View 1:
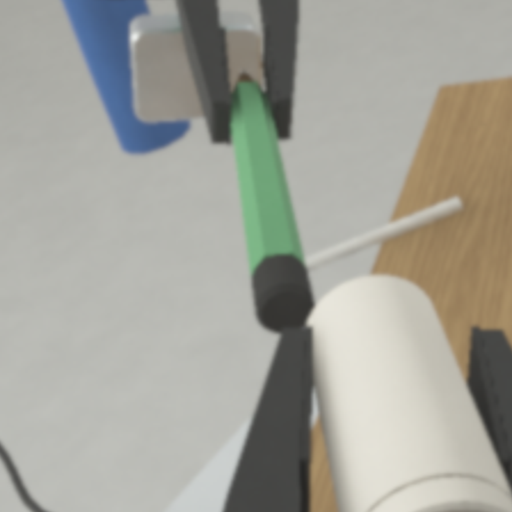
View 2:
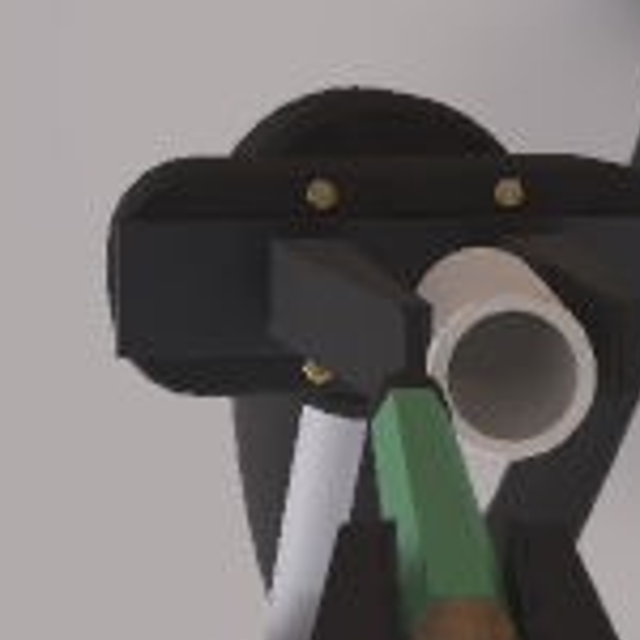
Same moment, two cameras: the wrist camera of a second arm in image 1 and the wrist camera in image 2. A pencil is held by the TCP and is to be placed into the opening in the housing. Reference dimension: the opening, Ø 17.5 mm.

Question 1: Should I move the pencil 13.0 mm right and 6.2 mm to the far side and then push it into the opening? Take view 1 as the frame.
Yes. It's already straight, so go ahead.
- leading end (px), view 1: x=285, y=312
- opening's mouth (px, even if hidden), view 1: x=370, y=330
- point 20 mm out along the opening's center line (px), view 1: x=350, y=264
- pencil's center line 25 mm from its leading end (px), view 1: x=271, y=233
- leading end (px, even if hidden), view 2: x=407, y=405
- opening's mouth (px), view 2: x=512, y=375
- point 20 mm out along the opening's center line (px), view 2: x=530, y=408
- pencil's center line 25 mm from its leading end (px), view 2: x=417, y=451
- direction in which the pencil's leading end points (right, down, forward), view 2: [-0.06, -0.03, 1.00]
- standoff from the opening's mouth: 2.4 mm
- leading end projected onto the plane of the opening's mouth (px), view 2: x=406, y=401
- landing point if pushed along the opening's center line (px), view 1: x=287, y=321

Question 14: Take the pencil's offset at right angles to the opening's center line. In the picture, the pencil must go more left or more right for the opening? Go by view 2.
More right

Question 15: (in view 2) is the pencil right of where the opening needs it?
no
